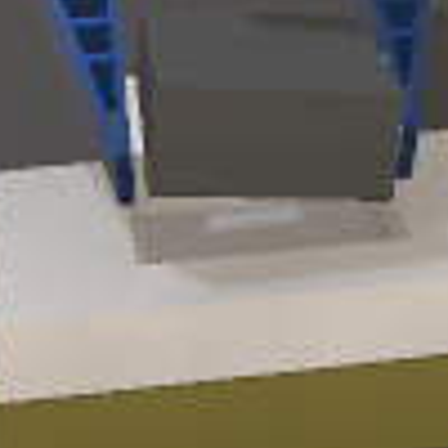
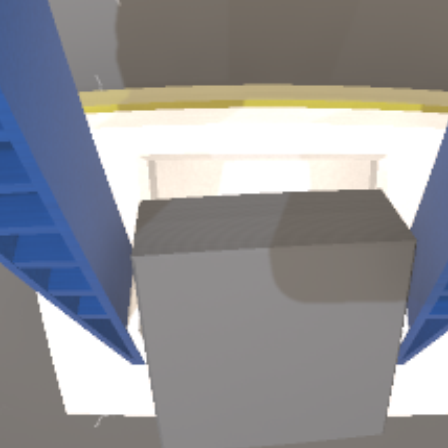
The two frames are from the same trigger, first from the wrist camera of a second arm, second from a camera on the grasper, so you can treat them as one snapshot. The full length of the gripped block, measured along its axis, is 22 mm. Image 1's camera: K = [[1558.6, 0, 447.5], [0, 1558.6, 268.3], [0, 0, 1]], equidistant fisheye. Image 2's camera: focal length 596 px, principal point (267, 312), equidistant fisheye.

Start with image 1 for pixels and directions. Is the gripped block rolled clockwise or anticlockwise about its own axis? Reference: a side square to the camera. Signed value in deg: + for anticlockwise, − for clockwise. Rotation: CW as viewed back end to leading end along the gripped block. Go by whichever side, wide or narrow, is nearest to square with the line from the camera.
9
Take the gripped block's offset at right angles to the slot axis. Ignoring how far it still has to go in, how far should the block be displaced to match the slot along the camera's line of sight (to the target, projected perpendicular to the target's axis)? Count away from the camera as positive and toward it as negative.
+0.9 mm
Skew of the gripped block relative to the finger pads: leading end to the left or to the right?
left
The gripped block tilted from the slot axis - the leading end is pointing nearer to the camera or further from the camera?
further
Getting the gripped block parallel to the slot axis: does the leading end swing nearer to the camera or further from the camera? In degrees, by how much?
nearer, 2 degrees
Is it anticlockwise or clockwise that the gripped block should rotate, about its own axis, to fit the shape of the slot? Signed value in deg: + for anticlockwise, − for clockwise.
0
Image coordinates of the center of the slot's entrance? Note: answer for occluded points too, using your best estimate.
(258, 201)
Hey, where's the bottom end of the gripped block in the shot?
(256, 152)
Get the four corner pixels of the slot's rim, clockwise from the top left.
(132, 171), (354, 151), (401, 234), (146, 260)
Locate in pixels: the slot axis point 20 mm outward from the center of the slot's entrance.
(253, 107)
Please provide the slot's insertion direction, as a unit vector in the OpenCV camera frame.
[0.00, 0.91, 0.41]
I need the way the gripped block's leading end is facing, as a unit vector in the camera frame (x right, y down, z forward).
[-0.13, 0.89, 0.43]
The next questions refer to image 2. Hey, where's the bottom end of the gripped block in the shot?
(262, 293)
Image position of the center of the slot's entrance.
(263, 265)
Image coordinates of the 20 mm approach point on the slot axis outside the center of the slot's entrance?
(262, 313)
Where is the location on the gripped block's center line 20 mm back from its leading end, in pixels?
(275, 353)
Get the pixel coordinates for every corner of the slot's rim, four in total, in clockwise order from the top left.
(145, 163), (379, 163), (361, 352), (165, 352)
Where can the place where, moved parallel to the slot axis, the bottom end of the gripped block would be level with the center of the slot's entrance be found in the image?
(263, 268)
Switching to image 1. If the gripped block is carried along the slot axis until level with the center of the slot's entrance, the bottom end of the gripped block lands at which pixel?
(259, 202)
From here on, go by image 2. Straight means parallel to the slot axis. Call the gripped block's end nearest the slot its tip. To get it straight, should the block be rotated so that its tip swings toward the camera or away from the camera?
Away from the camera
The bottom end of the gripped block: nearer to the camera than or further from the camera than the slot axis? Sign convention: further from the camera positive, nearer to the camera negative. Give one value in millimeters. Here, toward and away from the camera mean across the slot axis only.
0.9
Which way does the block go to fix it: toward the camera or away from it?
Toward the camera, 0.9 mm.
